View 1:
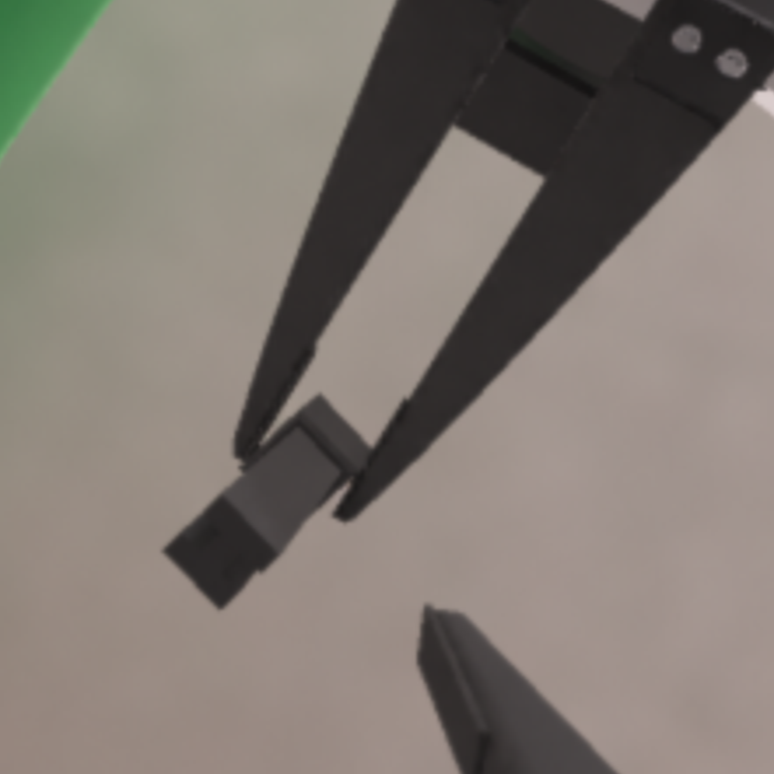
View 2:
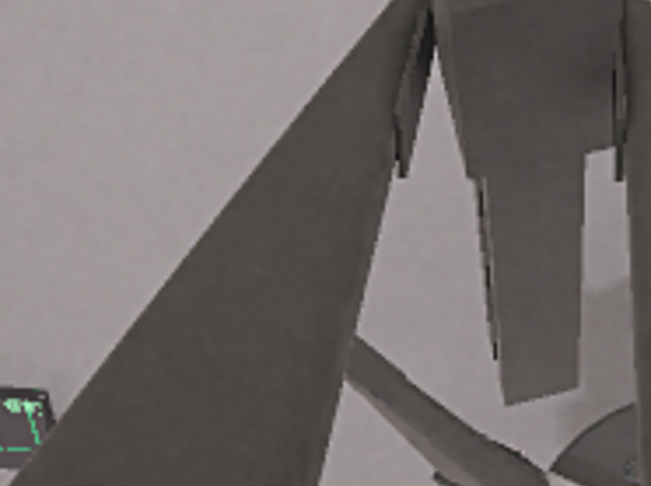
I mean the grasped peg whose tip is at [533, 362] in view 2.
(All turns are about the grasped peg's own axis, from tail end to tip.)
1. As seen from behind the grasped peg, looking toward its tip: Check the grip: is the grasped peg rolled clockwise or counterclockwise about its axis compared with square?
counterclockwise
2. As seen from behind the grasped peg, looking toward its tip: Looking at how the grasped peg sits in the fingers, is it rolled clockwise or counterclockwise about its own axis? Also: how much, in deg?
counterclockwise, 16 deg
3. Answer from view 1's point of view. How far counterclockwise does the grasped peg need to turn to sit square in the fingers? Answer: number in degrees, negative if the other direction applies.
16
